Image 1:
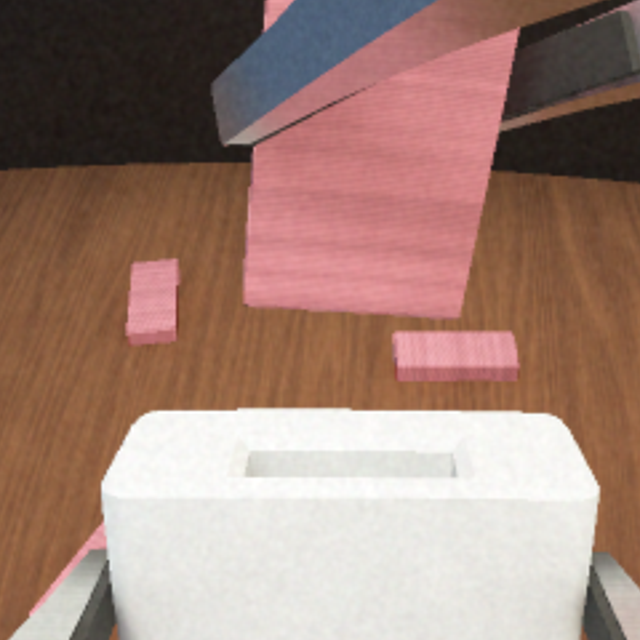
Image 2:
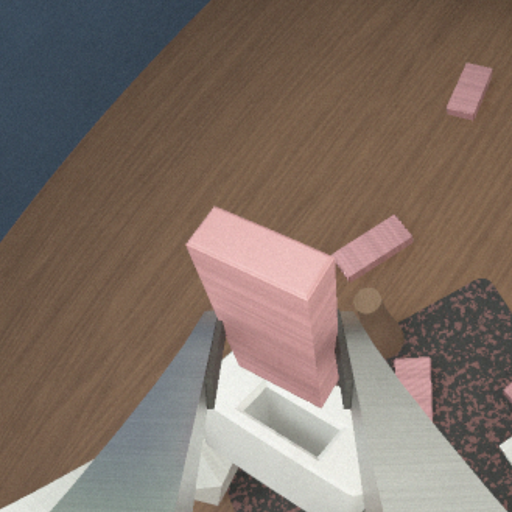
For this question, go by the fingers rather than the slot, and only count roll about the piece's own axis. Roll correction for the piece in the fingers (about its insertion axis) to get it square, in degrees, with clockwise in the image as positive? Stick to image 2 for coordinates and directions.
-30°

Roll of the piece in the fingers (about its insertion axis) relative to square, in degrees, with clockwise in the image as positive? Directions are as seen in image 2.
30°

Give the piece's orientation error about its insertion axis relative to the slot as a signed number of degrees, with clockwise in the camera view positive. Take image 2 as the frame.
-6°

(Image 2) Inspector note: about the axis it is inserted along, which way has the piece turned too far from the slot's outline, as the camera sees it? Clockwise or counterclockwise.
counterclockwise

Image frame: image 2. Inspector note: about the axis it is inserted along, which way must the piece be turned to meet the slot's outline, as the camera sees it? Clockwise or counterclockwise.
clockwise

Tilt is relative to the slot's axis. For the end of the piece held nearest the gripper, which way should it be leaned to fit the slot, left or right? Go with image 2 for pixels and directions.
right

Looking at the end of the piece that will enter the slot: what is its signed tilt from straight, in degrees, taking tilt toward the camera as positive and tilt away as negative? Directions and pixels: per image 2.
-17°

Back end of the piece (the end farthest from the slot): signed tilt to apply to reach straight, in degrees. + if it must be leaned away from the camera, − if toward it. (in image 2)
17°
